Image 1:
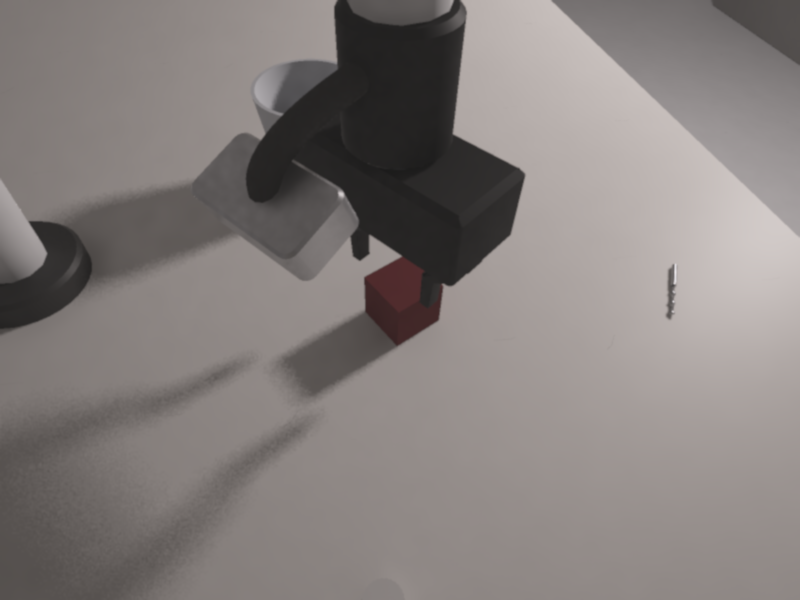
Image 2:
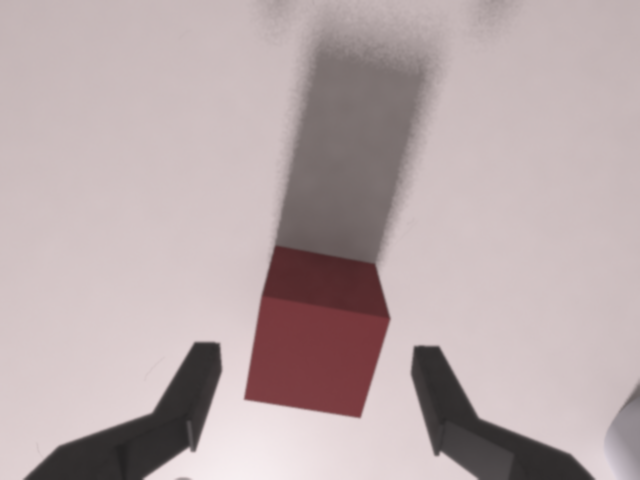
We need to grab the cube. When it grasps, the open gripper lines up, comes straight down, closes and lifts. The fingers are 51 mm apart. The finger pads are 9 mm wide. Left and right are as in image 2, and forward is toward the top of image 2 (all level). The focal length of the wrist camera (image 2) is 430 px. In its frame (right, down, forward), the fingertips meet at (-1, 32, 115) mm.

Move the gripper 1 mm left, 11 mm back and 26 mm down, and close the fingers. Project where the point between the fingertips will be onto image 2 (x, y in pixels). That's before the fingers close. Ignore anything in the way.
(314, 337)

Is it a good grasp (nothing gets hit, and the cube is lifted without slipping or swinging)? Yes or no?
Yes
